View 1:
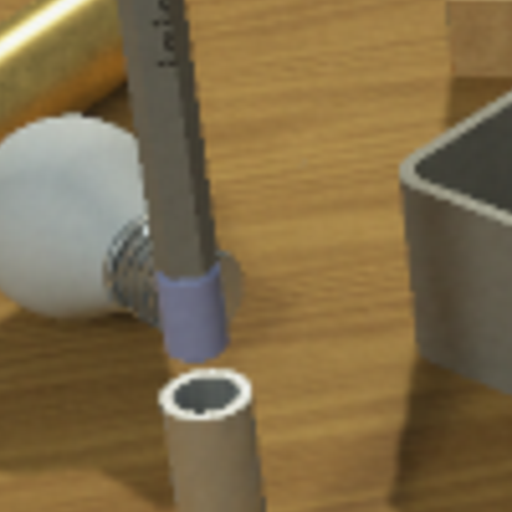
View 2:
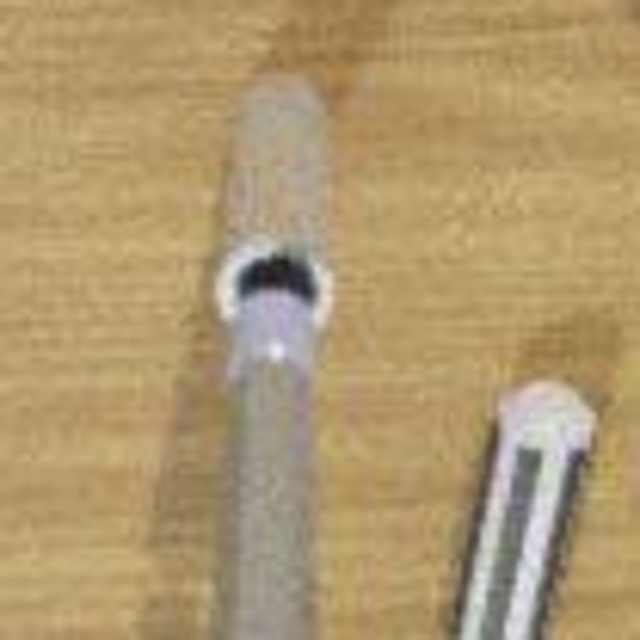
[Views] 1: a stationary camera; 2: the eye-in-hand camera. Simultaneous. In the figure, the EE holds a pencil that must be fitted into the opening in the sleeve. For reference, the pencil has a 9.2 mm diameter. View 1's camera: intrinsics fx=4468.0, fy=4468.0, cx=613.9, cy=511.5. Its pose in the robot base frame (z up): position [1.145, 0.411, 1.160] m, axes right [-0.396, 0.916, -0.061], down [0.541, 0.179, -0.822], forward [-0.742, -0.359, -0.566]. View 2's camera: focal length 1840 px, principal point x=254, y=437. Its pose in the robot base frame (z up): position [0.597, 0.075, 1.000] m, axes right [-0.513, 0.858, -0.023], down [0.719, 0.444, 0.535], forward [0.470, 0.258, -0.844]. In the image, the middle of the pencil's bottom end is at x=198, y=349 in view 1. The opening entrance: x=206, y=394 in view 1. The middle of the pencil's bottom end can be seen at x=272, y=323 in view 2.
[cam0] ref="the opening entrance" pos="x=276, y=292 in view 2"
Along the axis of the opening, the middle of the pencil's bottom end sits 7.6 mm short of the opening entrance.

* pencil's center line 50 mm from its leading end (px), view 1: x=156, y=41
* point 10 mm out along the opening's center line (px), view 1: x=198, y=335
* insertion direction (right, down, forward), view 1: [0.06, 0.82, 0.57]
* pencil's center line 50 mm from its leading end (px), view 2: x=263, y=599
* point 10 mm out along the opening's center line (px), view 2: x=274, y=335
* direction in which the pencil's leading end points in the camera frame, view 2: [0.02, -0.54, 0.84]
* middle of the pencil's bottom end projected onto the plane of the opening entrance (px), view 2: x=273, y=291
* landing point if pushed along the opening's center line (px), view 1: x=204, y=394
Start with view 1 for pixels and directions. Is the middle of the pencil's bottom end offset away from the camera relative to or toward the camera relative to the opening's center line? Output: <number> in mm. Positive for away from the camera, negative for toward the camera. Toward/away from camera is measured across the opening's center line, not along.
+0.2
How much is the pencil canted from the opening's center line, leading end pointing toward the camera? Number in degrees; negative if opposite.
-0.2
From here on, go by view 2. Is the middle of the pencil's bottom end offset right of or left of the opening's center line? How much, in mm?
left, 0.2 mm
